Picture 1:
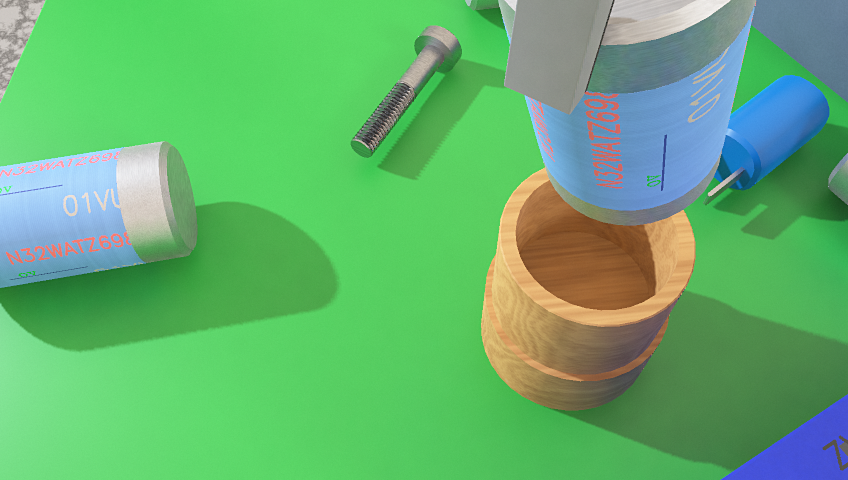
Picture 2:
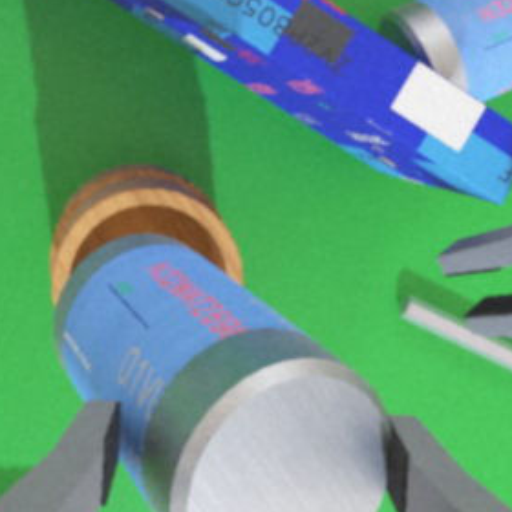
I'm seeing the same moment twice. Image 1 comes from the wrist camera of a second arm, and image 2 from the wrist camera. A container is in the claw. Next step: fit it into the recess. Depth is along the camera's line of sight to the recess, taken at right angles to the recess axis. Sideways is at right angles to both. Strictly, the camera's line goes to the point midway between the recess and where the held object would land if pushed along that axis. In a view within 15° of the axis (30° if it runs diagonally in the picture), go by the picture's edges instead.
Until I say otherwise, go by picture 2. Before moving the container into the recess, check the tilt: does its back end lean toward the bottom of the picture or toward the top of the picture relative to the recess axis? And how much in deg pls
7 degrees down

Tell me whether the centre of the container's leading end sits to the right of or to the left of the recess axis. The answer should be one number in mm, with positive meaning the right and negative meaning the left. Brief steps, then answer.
Leading end at (134, 313), recess at (149, 283)
Gap along the axis ≈ 32.8 mm
Pushed straight in, it lands at (129, 284)
Its miss has a component of 20.0 px to the left
Scale that way ≈ 3.65 px/mm
Offset = 20.0 / 3.65 = 5.5 mm
So: -5.5

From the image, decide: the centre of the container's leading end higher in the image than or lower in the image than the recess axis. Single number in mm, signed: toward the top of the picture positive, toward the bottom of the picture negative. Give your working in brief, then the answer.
Leading end at (134, 313), recess at (149, 283)
Gap along the axis ≈ 32.8 mm
Pushed straight in, it lands at (129, 284)
Its miss has a component of 0.3 px toward the bottom of the picture
Scale that way ≈ 3.63 px/mm
Offset = 0.3 / 3.63 = 0.1 mm
So: -0.1

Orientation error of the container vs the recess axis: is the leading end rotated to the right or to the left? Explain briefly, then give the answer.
Leading end at (134, 313)
50 mm back along its center line: (221, 407)
If it were straight, that would be at (147, 381)
The difference has a component of 75.3 px to the right
At about 5.41 px/mm, that's 75.3 / 5.41 = 13.9 mm
Its back end leans asin(13.9 / 50) = 16° that way, so its leading end points to the left
So: Left

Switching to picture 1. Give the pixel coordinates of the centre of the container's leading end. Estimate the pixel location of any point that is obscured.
(629, 148)

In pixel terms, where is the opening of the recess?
(596, 236)

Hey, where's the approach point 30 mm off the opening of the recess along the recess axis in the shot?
(619, 171)

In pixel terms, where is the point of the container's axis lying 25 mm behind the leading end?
(628, 95)

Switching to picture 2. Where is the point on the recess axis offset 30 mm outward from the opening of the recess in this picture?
(156, 309)

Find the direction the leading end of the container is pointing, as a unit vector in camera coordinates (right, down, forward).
[-0.41, -0.14, 0.90]

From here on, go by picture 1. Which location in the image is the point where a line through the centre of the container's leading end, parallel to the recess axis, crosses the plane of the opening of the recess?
(603, 221)

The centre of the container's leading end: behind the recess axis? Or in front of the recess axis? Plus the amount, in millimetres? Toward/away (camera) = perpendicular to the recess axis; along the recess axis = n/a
5.5 mm behind
